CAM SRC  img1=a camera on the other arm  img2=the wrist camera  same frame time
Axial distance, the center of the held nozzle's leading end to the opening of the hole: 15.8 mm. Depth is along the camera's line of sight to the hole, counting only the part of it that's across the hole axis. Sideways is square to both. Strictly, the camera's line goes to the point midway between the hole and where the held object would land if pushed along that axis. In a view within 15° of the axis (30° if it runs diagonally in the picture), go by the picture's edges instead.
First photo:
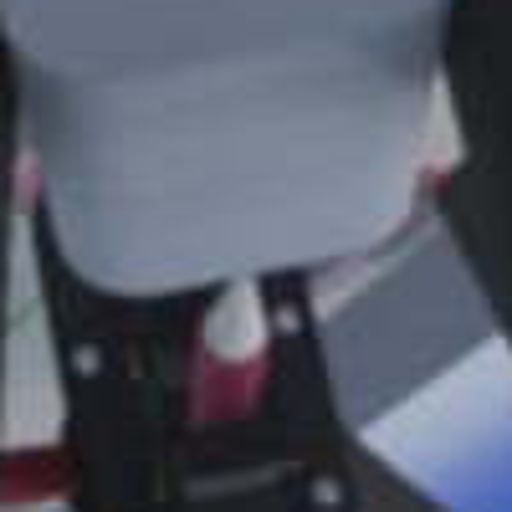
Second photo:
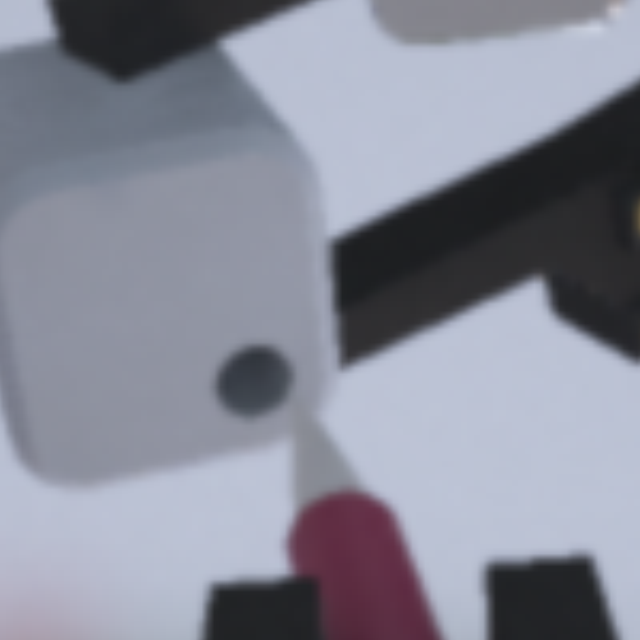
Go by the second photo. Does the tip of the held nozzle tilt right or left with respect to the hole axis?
right
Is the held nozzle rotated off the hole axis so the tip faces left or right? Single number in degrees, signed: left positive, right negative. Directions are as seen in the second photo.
-6
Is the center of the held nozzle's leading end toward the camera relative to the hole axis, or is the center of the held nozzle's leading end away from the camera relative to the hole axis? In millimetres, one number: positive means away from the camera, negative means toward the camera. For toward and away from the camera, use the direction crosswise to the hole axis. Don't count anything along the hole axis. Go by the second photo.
-5.8
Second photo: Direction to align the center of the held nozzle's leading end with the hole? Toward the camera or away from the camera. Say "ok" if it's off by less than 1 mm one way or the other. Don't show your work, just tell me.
away
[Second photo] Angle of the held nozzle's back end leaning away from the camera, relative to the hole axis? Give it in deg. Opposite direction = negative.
-4
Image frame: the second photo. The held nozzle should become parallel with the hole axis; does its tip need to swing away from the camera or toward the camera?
toward
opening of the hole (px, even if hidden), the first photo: (316, 182)
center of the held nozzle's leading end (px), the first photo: (245, 276)
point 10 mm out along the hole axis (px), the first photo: (312, 234)
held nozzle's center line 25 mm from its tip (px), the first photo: (232, 346)
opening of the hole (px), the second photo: (254, 382)
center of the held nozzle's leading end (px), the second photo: (298, 404)
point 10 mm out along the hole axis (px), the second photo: (285, 438)
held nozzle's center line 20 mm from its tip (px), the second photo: (343, 542)
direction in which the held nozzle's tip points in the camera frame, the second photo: [-0.19, -0.50, 0.85]
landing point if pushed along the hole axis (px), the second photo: (247, 316)
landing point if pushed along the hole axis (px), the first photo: (244, 198)
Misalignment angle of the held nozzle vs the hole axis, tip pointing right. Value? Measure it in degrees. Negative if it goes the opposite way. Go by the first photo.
4
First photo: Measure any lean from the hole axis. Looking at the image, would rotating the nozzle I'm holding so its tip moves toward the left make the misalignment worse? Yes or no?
No
